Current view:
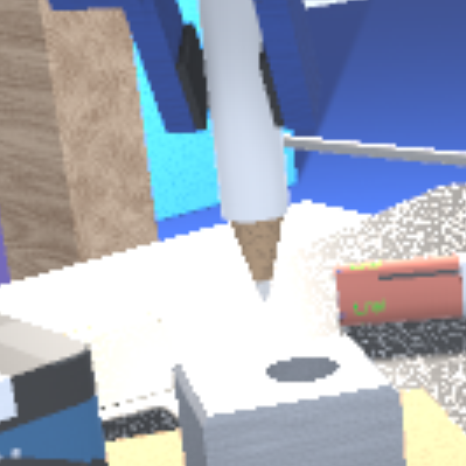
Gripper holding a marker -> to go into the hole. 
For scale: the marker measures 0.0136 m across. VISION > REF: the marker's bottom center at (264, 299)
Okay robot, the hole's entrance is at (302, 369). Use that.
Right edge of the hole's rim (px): (339, 365)
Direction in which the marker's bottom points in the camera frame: [0.06, 0.91, 0.41]

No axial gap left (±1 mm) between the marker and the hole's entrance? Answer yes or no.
No
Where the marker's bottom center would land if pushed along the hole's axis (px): (272, 371)
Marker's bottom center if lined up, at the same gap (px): (295, 297)
